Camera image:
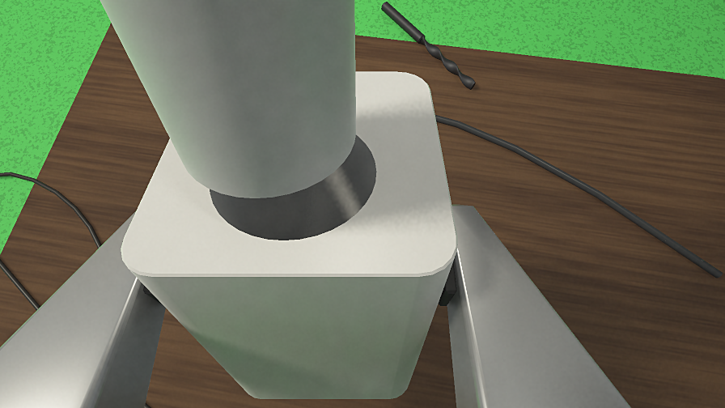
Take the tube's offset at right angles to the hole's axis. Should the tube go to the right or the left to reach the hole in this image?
The right
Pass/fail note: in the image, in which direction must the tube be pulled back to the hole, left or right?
Right
